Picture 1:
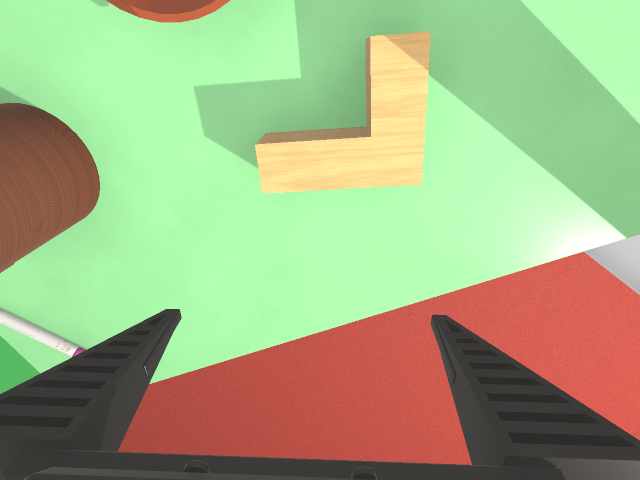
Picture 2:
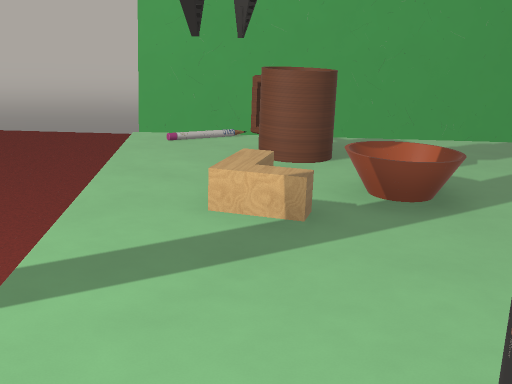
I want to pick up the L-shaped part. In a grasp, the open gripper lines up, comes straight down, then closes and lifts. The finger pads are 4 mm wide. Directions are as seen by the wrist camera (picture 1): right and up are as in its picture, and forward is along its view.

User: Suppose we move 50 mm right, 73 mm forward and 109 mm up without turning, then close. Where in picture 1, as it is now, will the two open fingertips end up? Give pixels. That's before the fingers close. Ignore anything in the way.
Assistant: (315, 99) and (477, 100)

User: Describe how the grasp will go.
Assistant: It's held firmly, and lifts cleanly.

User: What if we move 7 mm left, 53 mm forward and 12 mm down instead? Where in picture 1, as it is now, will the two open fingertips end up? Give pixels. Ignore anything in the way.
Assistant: (206, 314) and (385, 319)

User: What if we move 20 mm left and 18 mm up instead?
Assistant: (127, 266) and (375, 270)

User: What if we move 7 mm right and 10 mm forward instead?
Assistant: (207, 308) and (440, 313)

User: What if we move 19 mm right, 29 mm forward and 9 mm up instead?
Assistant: (246, 280) and (453, 284)

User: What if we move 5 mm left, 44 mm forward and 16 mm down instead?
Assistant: (206, 326) and (393, 330)

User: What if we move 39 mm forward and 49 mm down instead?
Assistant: (212, 397) and (405, 403)

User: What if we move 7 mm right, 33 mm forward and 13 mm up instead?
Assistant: (222, 270) and (423, 274)

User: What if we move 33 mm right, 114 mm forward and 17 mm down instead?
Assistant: (292, 303) and (427, 306)
